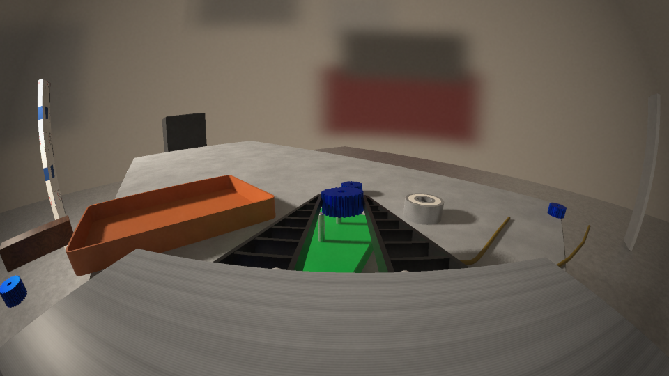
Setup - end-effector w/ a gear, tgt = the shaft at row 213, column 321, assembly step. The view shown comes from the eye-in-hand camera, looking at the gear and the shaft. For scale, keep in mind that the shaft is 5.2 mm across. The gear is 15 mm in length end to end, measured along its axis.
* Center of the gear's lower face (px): (342,211)
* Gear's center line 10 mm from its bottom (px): (342,197)
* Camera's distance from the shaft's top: 19.2 cm
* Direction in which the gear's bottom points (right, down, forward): [0.03, 0.98, 0.22]
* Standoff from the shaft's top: 6.3 mm
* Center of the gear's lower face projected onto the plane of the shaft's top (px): (342,218)

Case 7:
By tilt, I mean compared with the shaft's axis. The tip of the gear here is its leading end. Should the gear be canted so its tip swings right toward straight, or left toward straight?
Left

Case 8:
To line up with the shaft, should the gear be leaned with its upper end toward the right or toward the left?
Its upper end should be leaned toward the right.

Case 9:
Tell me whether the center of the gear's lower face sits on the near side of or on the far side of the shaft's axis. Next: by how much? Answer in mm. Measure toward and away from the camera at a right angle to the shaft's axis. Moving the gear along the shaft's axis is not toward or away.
Near side, 10.3 mm

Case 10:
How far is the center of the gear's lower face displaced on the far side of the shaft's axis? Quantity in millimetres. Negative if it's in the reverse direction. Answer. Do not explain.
-10.3

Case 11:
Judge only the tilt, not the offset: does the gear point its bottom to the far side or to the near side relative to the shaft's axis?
Near side
